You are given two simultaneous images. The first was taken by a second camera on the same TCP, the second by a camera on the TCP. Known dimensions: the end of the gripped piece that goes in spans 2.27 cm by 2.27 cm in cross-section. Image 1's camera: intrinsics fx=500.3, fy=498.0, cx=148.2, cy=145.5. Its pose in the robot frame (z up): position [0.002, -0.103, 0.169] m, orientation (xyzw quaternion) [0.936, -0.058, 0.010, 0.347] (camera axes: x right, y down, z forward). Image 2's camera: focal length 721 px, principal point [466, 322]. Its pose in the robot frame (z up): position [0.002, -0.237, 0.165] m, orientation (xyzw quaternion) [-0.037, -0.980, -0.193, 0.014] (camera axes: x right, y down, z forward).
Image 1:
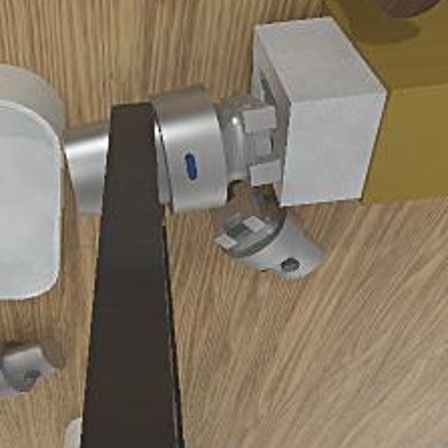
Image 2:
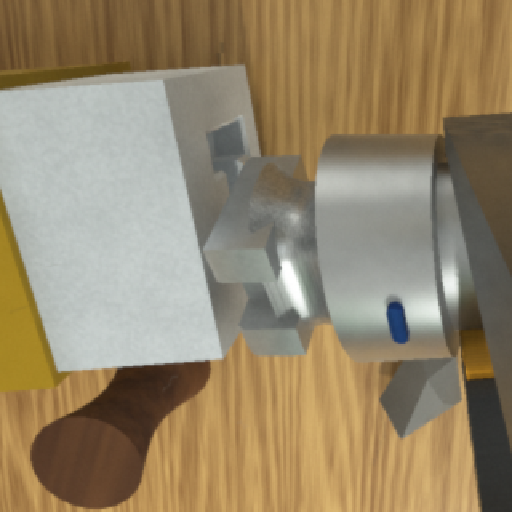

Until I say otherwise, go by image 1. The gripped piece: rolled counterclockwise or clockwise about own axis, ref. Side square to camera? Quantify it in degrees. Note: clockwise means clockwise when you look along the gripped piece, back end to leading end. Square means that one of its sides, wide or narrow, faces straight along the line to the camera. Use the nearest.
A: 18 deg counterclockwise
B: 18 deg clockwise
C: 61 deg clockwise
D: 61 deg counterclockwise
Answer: B
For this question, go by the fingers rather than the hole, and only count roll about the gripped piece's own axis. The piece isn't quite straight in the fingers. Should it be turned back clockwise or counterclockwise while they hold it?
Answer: It should be turned back clockwise, 24 degrees.
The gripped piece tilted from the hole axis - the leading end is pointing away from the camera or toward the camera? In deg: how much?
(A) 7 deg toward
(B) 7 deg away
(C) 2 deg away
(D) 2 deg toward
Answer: B
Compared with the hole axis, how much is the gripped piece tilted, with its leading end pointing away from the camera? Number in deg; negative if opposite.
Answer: 7
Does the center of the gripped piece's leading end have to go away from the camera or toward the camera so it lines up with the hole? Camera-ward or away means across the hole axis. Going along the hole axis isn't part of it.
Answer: away
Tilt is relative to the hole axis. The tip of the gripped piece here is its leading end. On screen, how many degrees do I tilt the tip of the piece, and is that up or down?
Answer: 5°, down
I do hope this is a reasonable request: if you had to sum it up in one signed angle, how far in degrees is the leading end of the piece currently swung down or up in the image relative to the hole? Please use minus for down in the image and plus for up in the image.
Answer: +5°
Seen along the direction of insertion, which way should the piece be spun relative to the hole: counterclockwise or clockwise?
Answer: It should be spun clockwise.
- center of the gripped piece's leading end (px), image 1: [264, 134]
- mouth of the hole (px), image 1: [265, 109]
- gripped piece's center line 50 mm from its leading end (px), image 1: [105, 166]
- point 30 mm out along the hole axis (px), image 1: [179, 119]
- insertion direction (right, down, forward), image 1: [0.99, -0.12, -0.02]
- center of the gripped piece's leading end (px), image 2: [247, 257]
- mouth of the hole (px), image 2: [238, 190]
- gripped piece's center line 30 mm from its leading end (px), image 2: [430, 251]
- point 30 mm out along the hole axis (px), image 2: [400, 178]
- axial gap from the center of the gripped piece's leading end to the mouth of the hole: 5 mm
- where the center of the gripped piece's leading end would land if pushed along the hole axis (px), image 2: [214, 259]
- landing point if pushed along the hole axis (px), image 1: [282, 132]
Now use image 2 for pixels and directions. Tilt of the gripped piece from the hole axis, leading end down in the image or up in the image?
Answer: up
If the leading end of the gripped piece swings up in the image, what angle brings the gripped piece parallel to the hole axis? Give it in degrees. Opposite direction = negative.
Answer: -2
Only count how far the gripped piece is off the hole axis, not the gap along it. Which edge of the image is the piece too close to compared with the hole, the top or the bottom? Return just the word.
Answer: bottom
